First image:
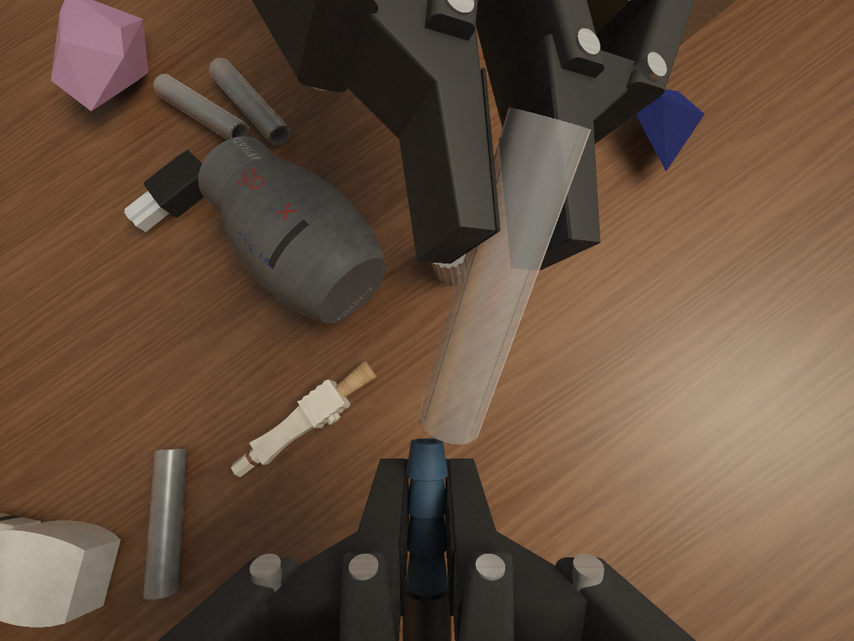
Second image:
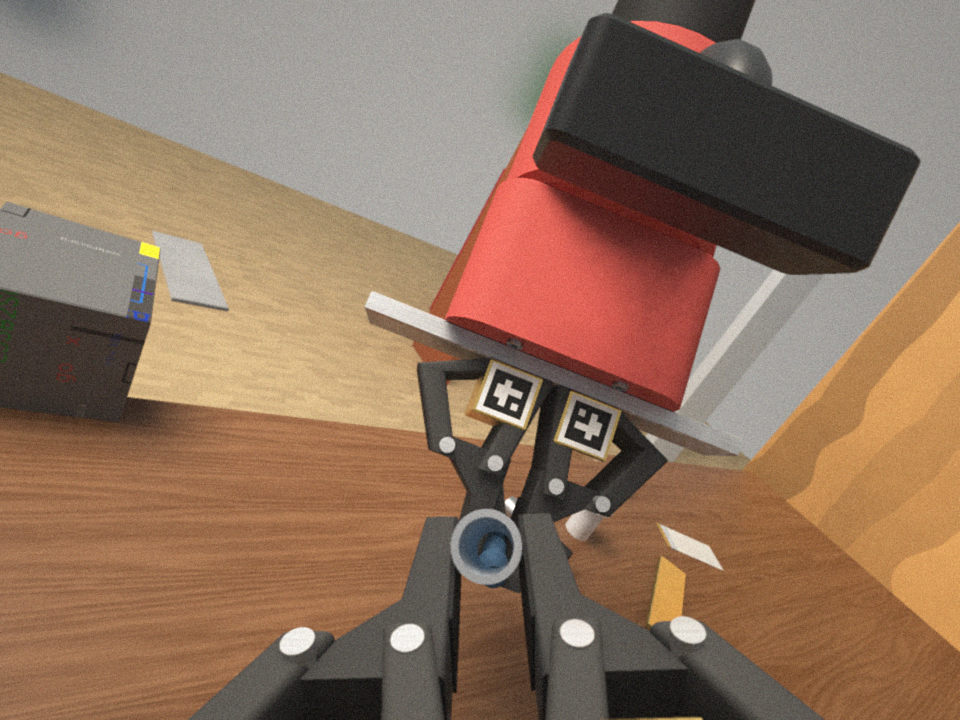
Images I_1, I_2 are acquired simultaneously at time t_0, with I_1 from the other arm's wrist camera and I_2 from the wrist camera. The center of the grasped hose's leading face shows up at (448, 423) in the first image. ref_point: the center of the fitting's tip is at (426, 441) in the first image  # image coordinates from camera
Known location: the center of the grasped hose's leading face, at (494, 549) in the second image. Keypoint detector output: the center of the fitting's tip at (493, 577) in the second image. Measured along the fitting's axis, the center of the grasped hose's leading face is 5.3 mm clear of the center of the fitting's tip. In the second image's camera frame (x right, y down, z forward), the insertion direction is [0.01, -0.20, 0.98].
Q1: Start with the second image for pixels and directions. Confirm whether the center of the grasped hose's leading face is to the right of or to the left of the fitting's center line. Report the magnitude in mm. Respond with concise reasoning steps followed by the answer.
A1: Leading end at (494, 549), fitting at (493, 577)
Gap along the axis ≈ 5.3 mm
Pushed straight on, it lands at (494, 538)
Its miss has a component of 2.6 px right
Scale that way ≈ 3.65 px/mm
Offset = 2.6 / 3.65 = 0.7 mm
Answer: 0.7 mm right
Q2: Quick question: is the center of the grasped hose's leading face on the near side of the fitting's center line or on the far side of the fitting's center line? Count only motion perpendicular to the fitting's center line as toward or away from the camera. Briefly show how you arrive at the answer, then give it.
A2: The second image: leading end at (494, 549), fitting at (493, 577)
The first image: leading end at (448, 423), fitting at (426, 441)
Let g be the gap along the axis, d the offset away from the second image's camera, and s the offset to the right in the second image
s ≈ 0.7 mm
In the second image it looks -6.7 mm out along the axis: 0.56 g + 0.83 d = -6.7
In the first image it looks 3.1 mm out along the axis: 0.98 g + 0.17 d - 0.08 s = 3.1
Solving: g = 5.2 mm, d = -11.6 mm
Answer: near side
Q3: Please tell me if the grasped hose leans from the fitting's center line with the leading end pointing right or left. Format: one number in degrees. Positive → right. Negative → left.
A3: 2
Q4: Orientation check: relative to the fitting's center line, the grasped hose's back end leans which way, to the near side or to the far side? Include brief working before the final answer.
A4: Leading end at (494, 549)
50 mm back along its center line: (487, 546)
If it were straight, that would be at (501, 713)
The difference has a component of 136.3 px to the near side
At about 5.16 px/mm, that's 136.3 / 5.16 = 26.4 mm
Its back end leans asin(26.4 / 50) = 32° that way, so its leading end points to the far side
Answer: near side
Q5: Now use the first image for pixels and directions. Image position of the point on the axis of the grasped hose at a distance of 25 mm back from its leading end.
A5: (487, 305)
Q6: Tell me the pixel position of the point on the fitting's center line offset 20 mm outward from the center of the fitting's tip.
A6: (426, 345)
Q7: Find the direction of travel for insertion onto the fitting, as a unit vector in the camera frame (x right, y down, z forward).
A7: [0.00, 1.00, -0.06]
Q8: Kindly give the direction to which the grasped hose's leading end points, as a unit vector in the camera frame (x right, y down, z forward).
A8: [-0.24, 0.88, 0.42]
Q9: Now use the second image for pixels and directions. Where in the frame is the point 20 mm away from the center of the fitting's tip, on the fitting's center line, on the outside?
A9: (494, 627)
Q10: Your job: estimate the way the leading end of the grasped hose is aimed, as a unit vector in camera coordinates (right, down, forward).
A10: [0.05, 0.35, 0.94]
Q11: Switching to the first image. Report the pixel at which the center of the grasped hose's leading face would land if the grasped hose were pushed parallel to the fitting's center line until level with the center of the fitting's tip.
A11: (448, 452)
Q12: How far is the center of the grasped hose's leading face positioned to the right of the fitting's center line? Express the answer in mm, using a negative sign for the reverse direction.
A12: 4.3
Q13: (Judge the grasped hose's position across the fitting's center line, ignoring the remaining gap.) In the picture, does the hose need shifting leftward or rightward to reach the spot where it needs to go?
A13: It needs shifting leftward.
